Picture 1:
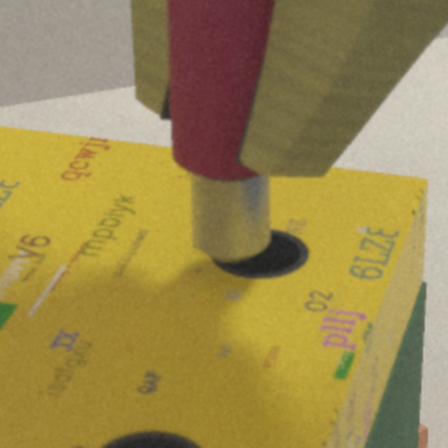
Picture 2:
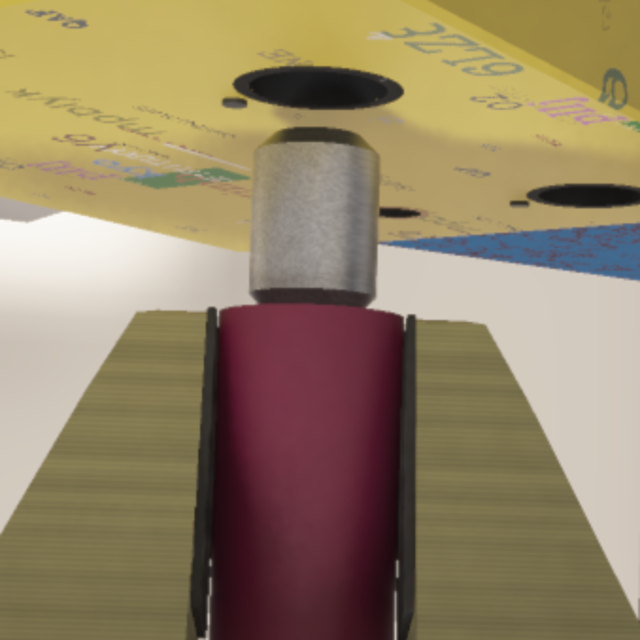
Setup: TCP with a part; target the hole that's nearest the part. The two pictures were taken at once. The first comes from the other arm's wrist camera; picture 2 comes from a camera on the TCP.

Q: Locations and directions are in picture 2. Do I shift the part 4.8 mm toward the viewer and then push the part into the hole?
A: Yes. It's already straight, so go ahead.
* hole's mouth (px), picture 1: (260, 253)
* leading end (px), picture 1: (231, 248)
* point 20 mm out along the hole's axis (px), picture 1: (259, 116)
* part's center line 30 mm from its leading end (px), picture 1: (228, 34)
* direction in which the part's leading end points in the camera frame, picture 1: [-0.02, 0.86, 0.50]
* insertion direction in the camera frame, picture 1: [-0.02, 0.86, 0.50]
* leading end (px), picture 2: (317, 136)
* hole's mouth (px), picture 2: (318, 88)
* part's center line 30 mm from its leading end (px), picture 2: (305, 519)
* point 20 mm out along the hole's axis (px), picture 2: (310, 353)
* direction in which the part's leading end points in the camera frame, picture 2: [0.03, -1.00, 0.01]
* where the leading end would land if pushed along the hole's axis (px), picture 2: (318, 104)
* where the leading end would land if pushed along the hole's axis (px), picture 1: (231, 265)
